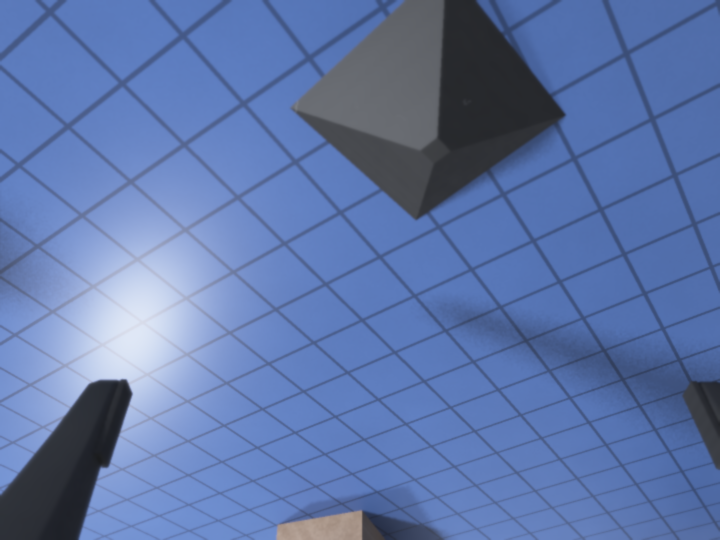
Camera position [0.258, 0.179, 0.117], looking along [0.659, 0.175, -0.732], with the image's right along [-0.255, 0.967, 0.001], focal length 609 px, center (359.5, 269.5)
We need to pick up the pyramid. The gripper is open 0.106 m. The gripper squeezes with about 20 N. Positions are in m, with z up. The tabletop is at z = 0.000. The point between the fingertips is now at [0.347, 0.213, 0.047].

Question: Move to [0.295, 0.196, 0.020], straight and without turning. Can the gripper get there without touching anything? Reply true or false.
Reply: true

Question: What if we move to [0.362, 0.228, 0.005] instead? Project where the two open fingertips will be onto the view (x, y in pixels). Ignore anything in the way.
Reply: [235, 294] and [640, 296]

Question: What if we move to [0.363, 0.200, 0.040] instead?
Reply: [74, 392] and [575, 394]

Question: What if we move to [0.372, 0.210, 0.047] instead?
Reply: [117, 450] and [606, 452]

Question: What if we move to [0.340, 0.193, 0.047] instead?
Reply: [16, 344] and [617, 346]

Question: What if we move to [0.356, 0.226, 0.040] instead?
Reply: [202, 390] and [699, 392]

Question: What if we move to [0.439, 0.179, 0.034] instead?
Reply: [22, 512] and [381, 513]
